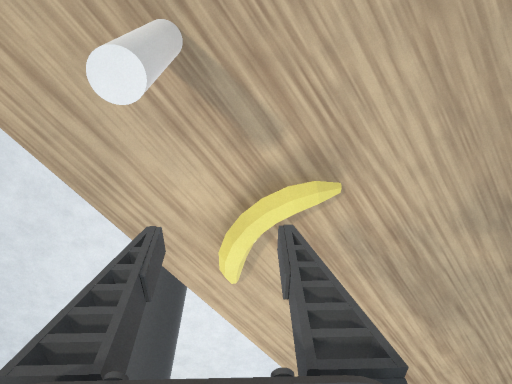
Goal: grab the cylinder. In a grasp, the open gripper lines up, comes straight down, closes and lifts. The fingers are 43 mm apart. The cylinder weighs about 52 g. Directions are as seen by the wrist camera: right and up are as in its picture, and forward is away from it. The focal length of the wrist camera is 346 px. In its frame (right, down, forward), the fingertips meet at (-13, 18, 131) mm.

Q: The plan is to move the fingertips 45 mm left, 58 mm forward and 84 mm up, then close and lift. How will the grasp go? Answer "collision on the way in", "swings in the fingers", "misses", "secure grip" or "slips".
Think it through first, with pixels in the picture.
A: Open fingertips: (110, 70) and (189, 70)
Their height above the table: 68 mm
Way in: clear.
The fingers overlap it by 37 mm from their tips.
Width at the pads: 27 mm
Once gripped, the pads press on it about 5° from head-on.
Weight: about 52 g
Center of mass: (145, 53), 6 mm horizontally from the middle of where it's gripped
The pads can hold that.
Answer: secure grip

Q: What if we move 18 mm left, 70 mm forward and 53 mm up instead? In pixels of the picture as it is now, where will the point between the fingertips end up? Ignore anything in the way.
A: (202, 131)

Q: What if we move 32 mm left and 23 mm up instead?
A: (136, 176)

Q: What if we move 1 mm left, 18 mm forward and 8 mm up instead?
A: (222, 214)
